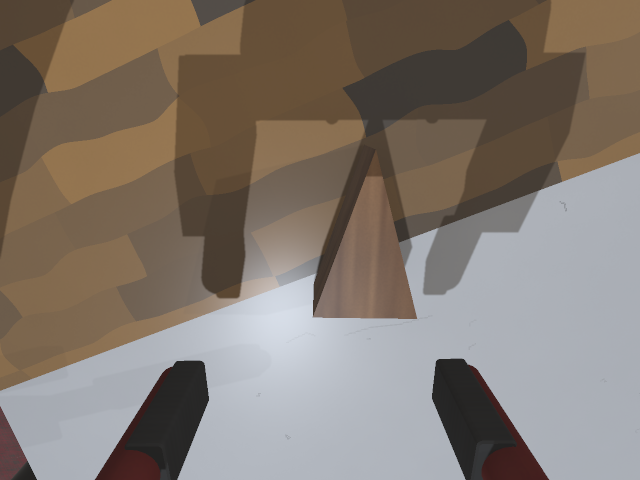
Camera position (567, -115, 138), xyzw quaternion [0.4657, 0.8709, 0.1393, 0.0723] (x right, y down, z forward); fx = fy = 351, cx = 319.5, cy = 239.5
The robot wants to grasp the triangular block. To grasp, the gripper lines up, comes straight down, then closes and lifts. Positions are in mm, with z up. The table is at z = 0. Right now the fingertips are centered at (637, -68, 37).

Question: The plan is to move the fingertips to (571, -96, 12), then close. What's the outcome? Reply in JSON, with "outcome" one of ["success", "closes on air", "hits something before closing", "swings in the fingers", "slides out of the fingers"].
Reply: {"outcome": "success"}

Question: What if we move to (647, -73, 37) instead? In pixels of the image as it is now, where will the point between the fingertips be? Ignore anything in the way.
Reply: (291, 394)

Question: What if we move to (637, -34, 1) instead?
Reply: (381, 359)
